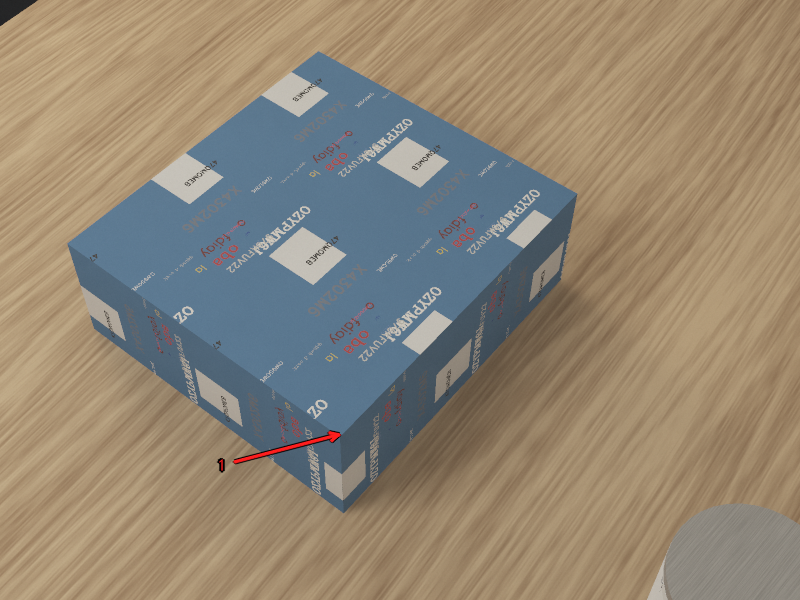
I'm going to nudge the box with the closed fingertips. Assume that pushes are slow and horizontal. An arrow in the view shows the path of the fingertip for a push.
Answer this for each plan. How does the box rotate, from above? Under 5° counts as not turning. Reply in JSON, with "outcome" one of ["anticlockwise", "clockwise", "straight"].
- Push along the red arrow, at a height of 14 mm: {"outcome": "anticlockwise"}
